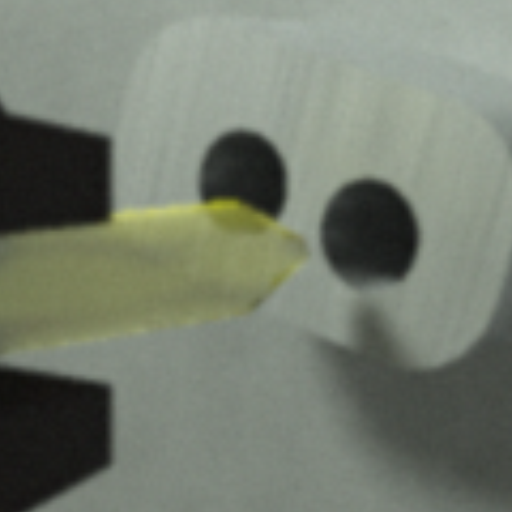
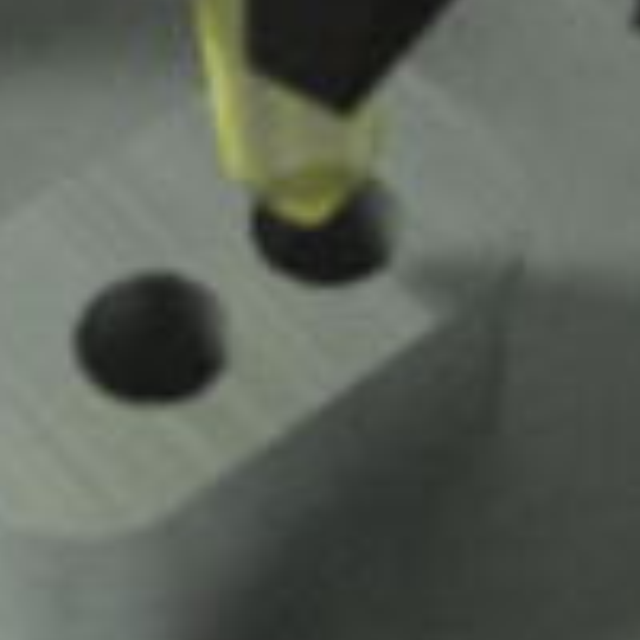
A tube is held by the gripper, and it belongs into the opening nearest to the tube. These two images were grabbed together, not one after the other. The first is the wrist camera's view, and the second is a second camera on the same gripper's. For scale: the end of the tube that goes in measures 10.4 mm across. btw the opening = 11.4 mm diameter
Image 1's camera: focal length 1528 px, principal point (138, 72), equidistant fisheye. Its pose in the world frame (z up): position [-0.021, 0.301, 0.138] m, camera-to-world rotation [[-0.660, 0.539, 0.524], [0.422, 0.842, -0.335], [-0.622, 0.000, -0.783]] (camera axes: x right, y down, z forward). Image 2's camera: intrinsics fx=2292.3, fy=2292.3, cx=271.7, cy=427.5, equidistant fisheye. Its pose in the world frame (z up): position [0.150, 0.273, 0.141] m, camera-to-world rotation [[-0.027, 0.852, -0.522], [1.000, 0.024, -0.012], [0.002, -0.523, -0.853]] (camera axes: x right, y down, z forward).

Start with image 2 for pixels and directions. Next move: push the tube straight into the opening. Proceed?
No. Tilt the tube's rear end 4 degrees right and 7 degrees away from the camera, pivoting on its tip. Move the tube 1.2 mm right and 3.8 mm away from the camera. Then push it straight in.
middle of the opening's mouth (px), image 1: (368, 235)
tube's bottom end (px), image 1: (298, 249)
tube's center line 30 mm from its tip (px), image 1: (61, 281)
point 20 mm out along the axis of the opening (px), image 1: (255, 255)
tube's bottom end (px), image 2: (310, 208)
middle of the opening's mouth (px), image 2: (326, 223)
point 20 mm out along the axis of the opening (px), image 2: (333, 42)
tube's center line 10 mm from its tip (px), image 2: (301, 132)
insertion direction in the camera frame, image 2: [0.00, 0.52, 0.85]
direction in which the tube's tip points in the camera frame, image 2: [0.07, 0.41, 0.91]
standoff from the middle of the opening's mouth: 6.8 mm
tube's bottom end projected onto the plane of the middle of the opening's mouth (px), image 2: (308, 265)
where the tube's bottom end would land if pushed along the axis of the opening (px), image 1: (335, 242)
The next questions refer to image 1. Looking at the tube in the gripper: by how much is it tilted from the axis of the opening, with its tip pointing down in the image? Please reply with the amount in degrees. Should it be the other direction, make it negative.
1
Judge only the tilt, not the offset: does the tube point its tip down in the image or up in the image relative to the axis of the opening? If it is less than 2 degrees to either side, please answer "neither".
neither
